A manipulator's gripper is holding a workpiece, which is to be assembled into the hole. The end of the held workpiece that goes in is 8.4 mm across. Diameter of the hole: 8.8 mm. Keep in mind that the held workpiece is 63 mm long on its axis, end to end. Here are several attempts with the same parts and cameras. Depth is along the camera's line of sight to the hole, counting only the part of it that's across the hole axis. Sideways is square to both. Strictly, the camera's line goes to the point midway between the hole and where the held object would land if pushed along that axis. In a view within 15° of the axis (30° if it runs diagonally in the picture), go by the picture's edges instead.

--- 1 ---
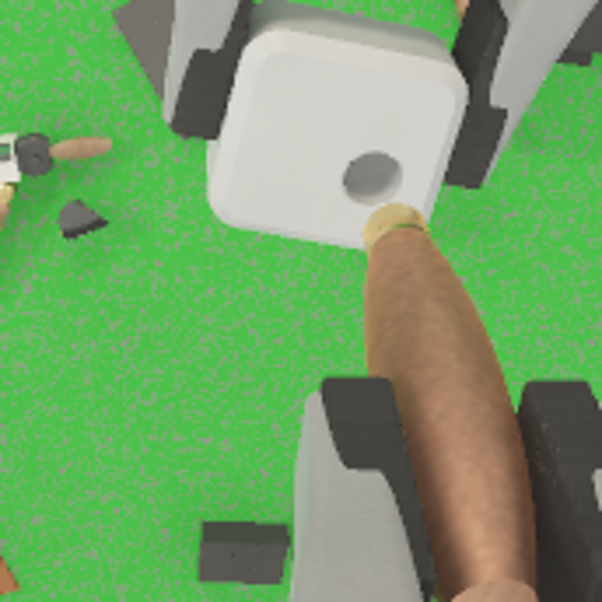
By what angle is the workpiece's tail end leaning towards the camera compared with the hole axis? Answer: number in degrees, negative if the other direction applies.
-4
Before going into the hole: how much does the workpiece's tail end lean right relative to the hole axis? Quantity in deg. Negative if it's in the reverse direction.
-1
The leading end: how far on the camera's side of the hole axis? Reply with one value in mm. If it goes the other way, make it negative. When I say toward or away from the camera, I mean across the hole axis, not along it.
3.6
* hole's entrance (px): (373, 180)
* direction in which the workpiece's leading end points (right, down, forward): [0.05, -0.47, 0.88]

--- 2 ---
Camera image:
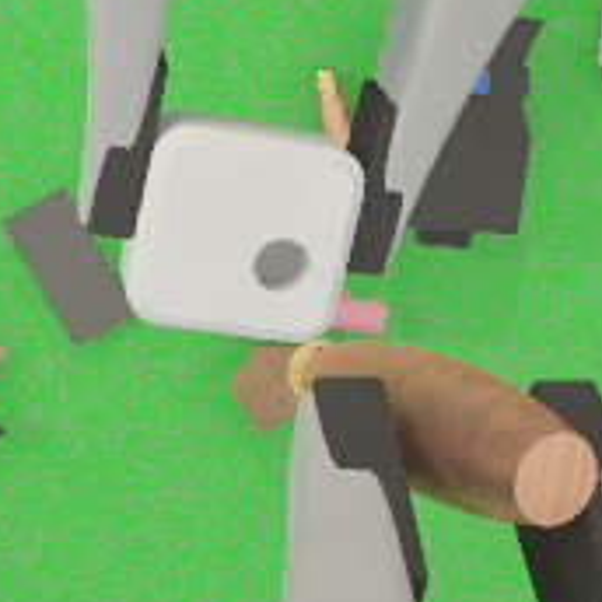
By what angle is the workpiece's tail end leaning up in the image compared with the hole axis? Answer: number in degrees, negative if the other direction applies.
13
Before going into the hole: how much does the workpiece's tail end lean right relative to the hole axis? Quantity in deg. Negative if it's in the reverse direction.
6
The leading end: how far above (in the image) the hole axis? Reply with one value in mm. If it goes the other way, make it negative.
-5.5
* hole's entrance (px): (282, 267)
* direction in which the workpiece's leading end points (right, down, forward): [-0.16, 0.04, 0.99]
